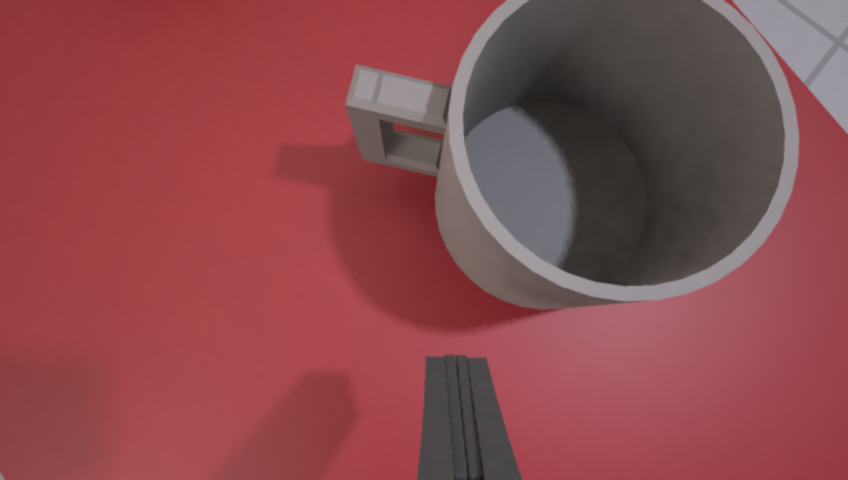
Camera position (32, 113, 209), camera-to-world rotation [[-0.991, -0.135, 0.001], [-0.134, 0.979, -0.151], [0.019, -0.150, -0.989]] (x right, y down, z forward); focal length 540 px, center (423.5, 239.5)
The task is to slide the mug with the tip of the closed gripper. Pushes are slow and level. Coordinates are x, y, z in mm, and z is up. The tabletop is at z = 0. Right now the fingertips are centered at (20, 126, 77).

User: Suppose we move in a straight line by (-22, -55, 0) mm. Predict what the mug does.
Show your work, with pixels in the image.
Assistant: The push goes from (453, 384) to (566, 176).
In the image, it goes mostly up.
The center of mass is at (551, 173). Projected to the push's height, it's at (592, 128).
The push's line passes through the center of mass.
Pushing up, through the center of mass, slides it with almost no turn.
Answer: It slides along with almost no turn.
